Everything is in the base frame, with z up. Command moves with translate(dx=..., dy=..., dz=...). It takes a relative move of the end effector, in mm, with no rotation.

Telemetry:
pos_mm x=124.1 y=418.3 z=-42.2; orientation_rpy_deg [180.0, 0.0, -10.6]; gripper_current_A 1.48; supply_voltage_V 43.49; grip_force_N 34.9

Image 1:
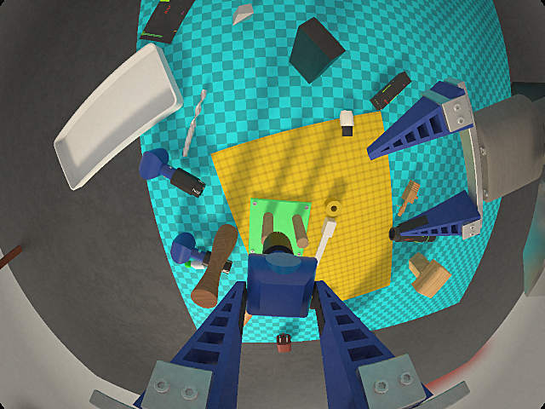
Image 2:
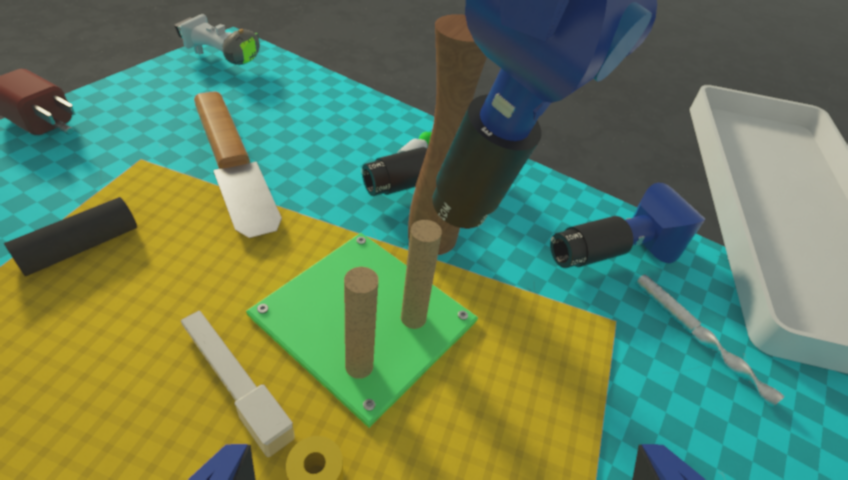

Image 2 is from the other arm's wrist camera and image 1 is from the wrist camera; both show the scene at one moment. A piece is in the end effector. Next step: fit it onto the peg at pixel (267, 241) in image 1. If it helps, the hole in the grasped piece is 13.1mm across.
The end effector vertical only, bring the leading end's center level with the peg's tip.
translate(dx=0.0, dy=0.0, dz=-29.1)
